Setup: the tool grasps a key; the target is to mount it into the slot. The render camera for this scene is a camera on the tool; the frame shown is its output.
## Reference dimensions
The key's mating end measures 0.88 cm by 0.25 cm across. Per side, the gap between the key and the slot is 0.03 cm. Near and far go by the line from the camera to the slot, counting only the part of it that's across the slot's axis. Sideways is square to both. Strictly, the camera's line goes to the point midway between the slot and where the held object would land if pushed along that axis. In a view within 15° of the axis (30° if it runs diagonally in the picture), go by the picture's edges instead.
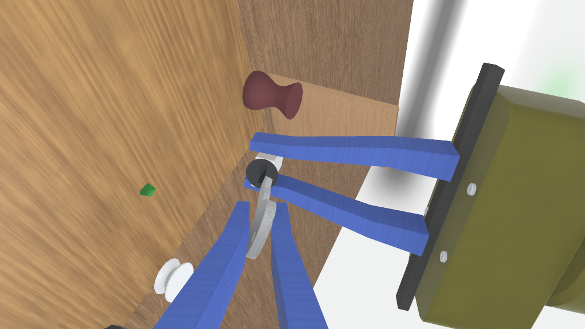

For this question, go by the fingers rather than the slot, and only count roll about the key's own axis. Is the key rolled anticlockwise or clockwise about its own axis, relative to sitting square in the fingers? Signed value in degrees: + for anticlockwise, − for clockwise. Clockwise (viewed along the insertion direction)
-23
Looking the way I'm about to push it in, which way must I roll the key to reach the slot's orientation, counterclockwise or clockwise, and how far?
Counterclockwise, 14°.
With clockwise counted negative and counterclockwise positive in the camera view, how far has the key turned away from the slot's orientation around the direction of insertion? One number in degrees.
-14°
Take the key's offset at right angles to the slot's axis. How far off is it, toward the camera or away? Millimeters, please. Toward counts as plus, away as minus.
+4.1 mm
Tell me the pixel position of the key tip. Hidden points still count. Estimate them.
(267, 179)
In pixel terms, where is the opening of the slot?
(262, 174)
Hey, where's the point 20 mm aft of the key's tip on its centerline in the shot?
(263, 203)
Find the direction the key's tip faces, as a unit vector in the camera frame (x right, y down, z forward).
[0.02, -0.41, 0.91]
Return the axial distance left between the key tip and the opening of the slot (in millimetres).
9.6
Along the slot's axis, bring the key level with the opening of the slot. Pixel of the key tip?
(272, 170)
